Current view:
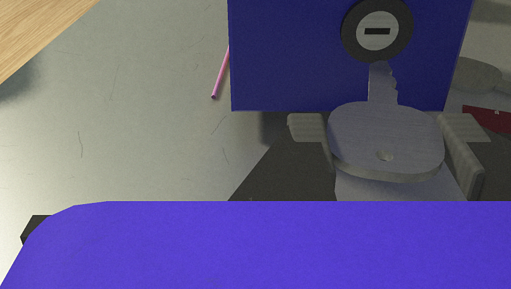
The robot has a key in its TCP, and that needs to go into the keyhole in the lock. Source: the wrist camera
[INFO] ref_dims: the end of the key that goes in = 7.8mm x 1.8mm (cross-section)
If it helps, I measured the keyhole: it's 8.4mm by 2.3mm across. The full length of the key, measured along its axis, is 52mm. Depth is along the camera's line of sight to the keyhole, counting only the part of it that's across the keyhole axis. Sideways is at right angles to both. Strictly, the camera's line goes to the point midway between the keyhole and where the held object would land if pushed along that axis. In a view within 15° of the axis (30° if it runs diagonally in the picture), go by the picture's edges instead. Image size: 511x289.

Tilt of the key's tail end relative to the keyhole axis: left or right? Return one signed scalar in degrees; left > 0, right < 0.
10

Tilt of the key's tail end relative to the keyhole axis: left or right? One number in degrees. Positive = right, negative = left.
-10

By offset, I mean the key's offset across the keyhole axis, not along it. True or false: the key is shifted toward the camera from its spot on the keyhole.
False

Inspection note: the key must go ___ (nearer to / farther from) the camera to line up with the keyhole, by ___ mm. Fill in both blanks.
Nearer to, 1.2 mm

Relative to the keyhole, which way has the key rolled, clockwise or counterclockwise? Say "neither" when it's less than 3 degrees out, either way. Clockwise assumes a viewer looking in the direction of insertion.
neither

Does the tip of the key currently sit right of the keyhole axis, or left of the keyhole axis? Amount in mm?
Left, 2.4 mm
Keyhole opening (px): (377, 31)
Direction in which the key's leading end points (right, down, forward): [0.20, -0.61, 0.77]
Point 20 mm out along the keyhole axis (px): (390, 60)
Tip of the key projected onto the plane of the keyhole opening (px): (371, 37)
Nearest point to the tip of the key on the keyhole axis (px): (389, 56)
